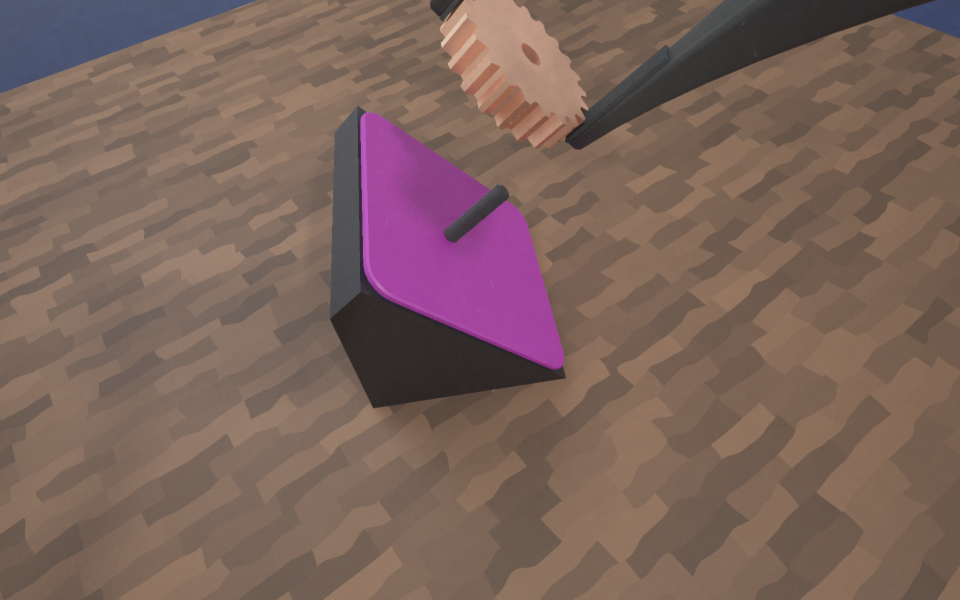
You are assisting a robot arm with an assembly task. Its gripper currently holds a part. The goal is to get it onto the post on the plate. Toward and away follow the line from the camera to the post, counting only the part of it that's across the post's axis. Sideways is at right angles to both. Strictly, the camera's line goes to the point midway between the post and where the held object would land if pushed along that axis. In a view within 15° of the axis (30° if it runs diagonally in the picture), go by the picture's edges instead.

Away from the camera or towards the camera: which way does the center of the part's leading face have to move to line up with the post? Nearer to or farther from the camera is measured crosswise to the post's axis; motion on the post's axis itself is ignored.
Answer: Away
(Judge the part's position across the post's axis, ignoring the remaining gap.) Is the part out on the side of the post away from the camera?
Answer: No
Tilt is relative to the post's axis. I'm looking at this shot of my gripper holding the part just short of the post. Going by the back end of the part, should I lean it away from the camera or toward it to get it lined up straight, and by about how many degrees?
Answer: Away from the camera, 10°
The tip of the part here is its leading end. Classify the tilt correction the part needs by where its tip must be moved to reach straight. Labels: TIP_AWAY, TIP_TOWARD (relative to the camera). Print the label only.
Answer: TIP_TOWARD
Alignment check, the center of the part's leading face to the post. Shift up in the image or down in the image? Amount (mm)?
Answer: Down, 26.8 mm
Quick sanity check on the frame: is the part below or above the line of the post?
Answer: Above
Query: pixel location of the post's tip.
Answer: [504, 189]
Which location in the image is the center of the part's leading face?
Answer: [505, 80]
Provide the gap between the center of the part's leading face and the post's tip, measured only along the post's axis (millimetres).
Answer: 26.3 mm
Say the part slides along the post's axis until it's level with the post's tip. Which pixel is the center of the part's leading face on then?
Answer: [450, 135]
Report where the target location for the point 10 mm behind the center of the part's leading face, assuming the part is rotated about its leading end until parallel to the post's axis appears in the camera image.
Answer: [528, 57]
